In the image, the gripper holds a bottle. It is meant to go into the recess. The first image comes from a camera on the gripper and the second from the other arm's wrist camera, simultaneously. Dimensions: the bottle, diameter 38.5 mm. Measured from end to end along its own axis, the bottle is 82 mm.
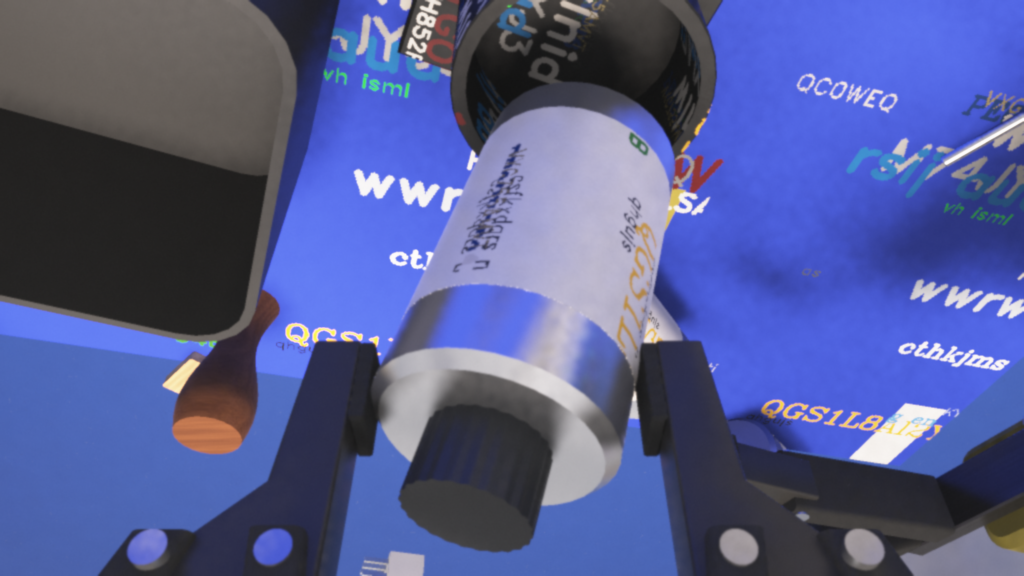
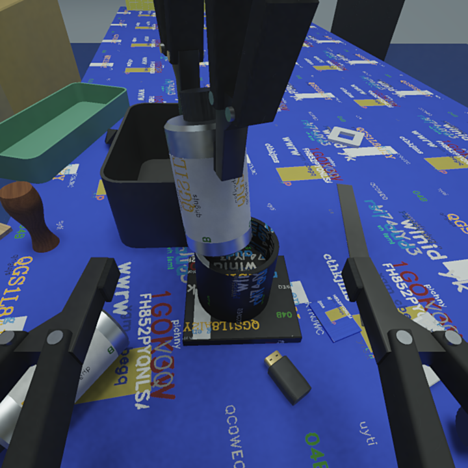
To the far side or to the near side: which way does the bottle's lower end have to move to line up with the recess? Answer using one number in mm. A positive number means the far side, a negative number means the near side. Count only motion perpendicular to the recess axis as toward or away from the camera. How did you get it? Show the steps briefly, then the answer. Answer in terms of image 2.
Image 2: leading end at [219, 240], recess at [236, 241]
Image 1: leading end at [581, 158], recess at [582, 94]
Let g be the gap along the axis, d the offset away from image 2's camera, and s the offset to the right in image 2
s ≈ -10.3 mm
In image 2 it looks 0.3 mm out along the axis: 0.7 g + 0.71 d + 0.03 s = 0.3
In image 1 it looks 12.8 mm out along the axis: 0.53 g - 0.48 d - 0.7 s = 12.8
Solving: g = 6.0 mm, d = -5.0 mm
Answer: 5.0
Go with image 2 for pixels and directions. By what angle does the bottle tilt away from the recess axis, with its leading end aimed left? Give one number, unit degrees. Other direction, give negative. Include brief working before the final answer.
Leading end at [219, 240]
50 mm back along its center line: [209, 158]
If it were straight, that would be at [220, 167]
The difference has a component of 12.8 px left
At about 2.01 px/mm, that's 12.8 / 2.01 = 6.4 mm
Its rear end leans asin(6.4 / 50) = 7° that way, so its leading end points right
Answer: -7
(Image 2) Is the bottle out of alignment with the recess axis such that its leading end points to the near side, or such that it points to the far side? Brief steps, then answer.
Leading end at [219, 240]
50 mm back along its center line: [209, 158]
If it were straight, that would be at [220, 167]
The difference has a component of 11.5 px to the far side
At about 1.07 px/mm, that's 11.5 / 1.07 = 10.7 mm
Its rear end leans asin(10.7 / 50) = 12° that way, so its leading end points to the near side
Answer: Near side
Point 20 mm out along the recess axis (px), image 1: [589, 153]
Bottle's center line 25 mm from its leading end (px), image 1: [555, 239]
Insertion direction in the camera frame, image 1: [0.00, -0.71, 0.70]
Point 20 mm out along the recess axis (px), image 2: [238, 217]
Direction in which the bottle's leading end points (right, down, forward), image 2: [0.09, 0.85, 0.52]
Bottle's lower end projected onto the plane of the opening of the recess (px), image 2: [219, 246]
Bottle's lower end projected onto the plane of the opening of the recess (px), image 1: [580, 142]
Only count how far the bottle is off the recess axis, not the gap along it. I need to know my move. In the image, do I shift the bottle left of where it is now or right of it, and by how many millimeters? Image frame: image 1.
Right of it, 1.5 mm
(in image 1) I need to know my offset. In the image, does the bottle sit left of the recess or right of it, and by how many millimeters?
Left of it, 1.5 mm
